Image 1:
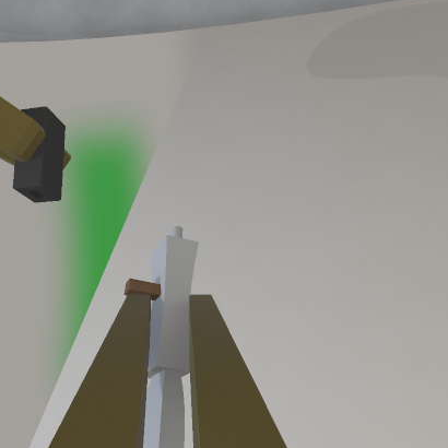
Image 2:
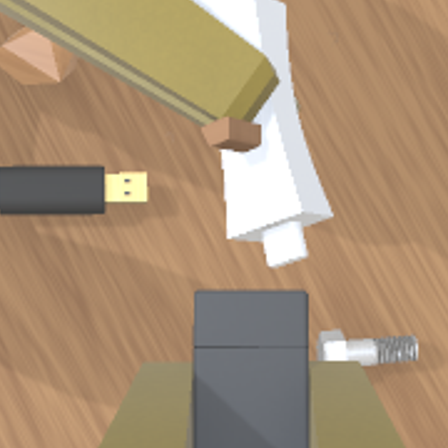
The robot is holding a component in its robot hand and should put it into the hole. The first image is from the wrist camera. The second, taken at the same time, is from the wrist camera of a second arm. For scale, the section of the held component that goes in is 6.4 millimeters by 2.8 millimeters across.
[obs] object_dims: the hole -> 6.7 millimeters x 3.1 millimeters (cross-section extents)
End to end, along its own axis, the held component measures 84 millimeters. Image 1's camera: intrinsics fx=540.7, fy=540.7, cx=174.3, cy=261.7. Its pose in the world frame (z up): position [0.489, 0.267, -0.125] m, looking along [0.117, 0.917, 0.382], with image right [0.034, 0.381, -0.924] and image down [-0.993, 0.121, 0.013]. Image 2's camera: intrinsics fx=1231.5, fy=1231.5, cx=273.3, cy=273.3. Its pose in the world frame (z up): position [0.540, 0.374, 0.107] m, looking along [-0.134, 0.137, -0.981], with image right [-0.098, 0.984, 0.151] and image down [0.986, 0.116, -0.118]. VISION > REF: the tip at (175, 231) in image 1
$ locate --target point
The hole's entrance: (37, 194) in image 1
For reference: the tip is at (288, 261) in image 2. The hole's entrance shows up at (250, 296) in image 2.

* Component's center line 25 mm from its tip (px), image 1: (169, 318)
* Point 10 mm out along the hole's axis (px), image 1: (35, 228)
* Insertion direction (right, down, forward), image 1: [0.01, -0.97, 0.23]
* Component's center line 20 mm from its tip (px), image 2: (260, 133)
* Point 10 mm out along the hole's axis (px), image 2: (250, 210)
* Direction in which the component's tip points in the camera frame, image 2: [0.21, 0.96, -0.18]
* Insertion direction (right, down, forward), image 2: [0.01, 0.98, -0.19]
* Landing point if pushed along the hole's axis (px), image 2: (289, 342)
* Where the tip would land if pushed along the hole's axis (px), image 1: (175, 190)
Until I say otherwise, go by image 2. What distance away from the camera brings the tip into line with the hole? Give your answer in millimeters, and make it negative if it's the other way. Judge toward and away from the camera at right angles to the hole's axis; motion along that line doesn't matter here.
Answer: -39
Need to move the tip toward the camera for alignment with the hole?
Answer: Yes
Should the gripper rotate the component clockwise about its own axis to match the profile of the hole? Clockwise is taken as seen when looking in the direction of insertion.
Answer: No
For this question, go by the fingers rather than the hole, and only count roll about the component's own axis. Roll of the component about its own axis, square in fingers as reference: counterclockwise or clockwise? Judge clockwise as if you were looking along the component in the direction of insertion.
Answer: Clockwise
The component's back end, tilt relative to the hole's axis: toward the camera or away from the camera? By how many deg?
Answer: 0°
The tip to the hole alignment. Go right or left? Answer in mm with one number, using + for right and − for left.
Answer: -5
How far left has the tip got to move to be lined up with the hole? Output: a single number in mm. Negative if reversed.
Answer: 5
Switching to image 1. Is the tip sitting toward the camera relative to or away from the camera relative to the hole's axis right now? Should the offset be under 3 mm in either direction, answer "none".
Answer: Toward
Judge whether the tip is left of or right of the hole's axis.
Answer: Right
